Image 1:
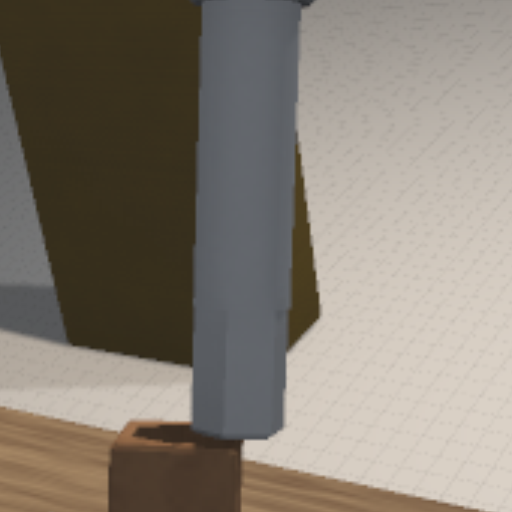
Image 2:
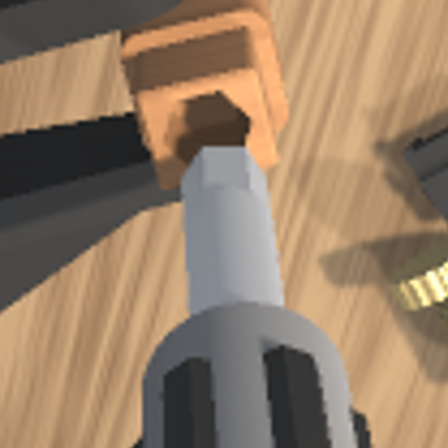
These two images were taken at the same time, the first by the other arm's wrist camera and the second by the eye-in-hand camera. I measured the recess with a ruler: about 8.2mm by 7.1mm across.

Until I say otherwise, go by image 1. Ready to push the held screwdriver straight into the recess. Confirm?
No. Roll the held screwdriver 14° counterclockwise, as seen from its rear end. Shift the held screwdriver 4.6 mm left. Then slide it straight in.
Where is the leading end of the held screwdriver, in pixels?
(237, 433)
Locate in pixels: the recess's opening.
(179, 433)
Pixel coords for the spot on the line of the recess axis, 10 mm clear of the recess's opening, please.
(183, 307)
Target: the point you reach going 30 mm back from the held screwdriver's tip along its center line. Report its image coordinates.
(250, 45)
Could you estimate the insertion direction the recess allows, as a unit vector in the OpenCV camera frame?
[-0.03, 0.99, 0.12]
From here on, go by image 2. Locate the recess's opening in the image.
(207, 131)
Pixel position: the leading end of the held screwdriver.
(223, 177)
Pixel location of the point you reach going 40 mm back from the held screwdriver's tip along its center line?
(247, 420)
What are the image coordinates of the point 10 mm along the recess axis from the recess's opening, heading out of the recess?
(210, 181)
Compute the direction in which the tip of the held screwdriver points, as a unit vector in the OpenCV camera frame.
[-0.07, -0.48, 0.88]
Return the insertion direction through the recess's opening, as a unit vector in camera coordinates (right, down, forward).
[-0.05, -0.48, 0.87]
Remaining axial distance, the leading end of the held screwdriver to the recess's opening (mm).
0.2 mm
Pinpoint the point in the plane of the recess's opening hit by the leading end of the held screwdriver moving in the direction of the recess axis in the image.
(223, 176)
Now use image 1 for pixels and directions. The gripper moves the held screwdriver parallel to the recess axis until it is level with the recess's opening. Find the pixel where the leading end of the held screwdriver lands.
(237, 435)
